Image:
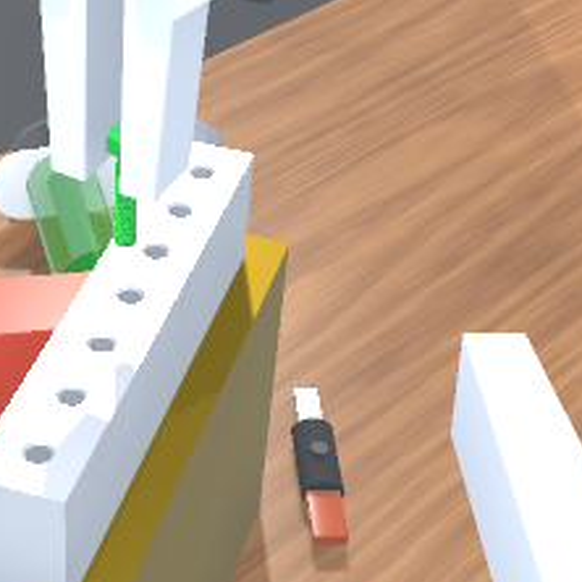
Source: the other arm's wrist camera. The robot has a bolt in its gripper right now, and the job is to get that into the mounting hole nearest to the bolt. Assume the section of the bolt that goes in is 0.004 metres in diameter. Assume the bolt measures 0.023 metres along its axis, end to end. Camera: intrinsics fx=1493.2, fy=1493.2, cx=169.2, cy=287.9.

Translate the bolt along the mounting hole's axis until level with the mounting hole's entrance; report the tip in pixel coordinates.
[123, 306]

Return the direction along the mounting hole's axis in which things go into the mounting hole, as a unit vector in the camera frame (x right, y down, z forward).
[-0.04, 0.79, 0.62]

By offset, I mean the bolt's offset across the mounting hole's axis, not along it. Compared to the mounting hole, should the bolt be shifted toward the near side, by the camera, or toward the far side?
Toward the far side, 3 mm.

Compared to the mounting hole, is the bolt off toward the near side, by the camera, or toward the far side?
Toward the near side, 3 mm.

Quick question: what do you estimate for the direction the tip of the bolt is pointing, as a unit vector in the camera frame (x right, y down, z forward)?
[-0.04, 0.79, 0.62]

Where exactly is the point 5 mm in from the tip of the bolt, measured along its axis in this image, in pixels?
[126, 218]

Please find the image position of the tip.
[125, 242]

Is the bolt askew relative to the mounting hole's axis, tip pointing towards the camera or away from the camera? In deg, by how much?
0 degrees

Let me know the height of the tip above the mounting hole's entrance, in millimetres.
15 mm

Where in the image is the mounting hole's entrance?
[130, 294]

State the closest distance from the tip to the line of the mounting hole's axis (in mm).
4 mm
